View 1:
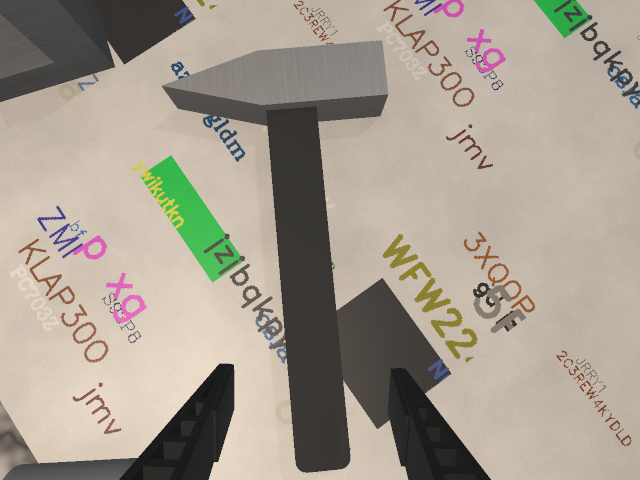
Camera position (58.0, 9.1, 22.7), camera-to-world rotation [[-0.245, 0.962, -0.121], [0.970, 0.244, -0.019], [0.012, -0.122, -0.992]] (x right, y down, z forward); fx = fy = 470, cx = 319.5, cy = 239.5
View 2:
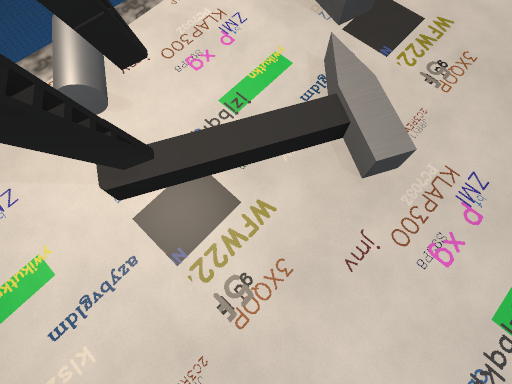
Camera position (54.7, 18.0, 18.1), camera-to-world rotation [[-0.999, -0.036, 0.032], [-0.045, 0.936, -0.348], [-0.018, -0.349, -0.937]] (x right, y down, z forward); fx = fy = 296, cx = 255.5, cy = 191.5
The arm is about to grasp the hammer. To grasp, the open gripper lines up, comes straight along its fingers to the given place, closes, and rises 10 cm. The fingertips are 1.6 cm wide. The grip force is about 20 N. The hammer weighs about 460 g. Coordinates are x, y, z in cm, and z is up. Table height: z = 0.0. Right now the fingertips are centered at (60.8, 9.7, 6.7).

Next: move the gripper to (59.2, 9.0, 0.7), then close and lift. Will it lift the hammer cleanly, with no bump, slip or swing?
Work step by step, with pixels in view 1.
Open fingertips: (250, 321) and (361, 324)
Their height above the table: 0.7 cm
Way in: clear.
The fingers overlap it by 1.6 cm from their tips.
Width at the pads: 2.5 cm
Once gripped, the pads press on it about 5° from head-on.
Weight: about 460 g
Center of mass: (297, 105)
That's more twist than the pads can resist.
Answer: No

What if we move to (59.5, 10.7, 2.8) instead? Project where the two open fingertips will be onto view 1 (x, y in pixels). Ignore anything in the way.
(282, 341) and (404, 345)

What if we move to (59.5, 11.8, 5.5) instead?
(306, 357) and (448, 361)

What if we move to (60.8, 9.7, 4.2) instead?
(245, 374) and (378, 377)

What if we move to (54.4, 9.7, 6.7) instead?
(284, 199) and (431, 203)

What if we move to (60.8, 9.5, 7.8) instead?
(223, 389) and (389, 393)

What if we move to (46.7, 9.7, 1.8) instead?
(332, 65) and (441, 68)

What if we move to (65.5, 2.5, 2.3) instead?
(53, 436) and (177, 439)

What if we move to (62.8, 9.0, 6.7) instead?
(198, 441) and (355, 445)
